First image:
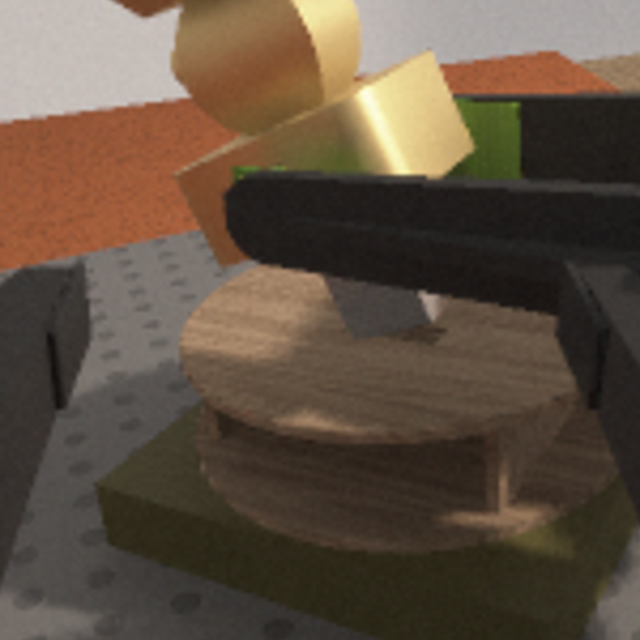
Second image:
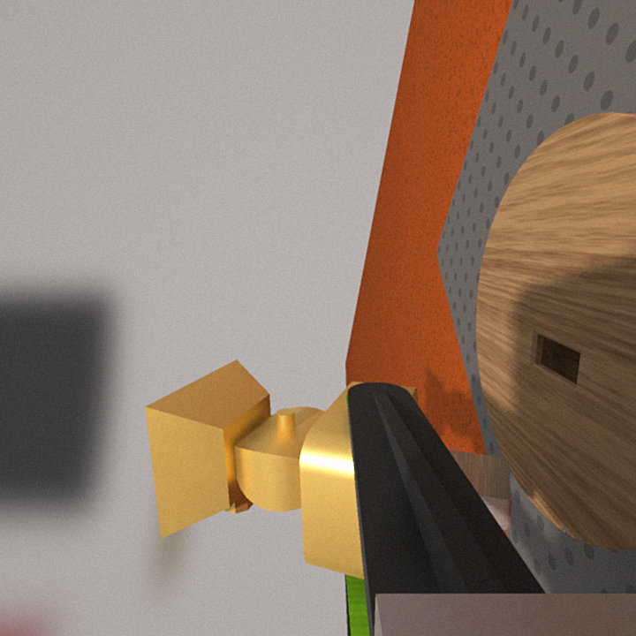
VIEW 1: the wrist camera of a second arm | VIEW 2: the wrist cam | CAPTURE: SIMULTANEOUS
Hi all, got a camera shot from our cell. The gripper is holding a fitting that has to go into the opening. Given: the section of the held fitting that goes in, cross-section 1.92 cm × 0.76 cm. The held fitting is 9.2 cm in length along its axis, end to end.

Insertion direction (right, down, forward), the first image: [0.12, 0.92, 0.37]
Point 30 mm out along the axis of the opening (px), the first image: (386, 206)
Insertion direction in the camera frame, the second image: [1.00, 0.00, 0.00]
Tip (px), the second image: (508, 491)
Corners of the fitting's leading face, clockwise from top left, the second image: (507, 459), (511, 500), (510, 528), (506, 484)
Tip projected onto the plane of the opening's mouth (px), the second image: (578, 491)
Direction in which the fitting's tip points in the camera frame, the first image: [0.44, 0.88, 0.17]
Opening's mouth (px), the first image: (397, 327)
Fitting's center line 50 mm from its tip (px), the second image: (321, 458)
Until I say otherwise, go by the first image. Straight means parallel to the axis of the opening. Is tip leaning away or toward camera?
toward
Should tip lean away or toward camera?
away
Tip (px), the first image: (400, 323)
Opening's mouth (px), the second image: (552, 359)
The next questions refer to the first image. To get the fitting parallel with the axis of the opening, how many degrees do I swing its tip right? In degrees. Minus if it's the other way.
-20
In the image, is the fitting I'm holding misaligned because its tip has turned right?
Yes
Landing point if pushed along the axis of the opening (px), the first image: (407, 400)
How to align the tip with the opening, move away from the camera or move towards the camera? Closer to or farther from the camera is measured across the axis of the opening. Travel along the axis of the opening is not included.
Away
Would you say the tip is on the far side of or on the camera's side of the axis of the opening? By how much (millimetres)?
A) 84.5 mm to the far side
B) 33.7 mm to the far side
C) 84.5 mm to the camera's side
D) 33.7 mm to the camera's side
D
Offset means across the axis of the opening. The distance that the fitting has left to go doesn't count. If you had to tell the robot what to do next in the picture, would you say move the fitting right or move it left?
I'd say move it left.
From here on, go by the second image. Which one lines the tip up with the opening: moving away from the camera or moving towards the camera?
Away
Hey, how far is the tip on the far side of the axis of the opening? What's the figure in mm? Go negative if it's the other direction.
-3.0
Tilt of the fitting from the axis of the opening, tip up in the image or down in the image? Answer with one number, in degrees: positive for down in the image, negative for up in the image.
7
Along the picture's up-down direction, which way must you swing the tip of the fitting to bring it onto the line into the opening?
Upward
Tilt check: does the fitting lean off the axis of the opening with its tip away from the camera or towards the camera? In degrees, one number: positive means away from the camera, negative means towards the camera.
-20
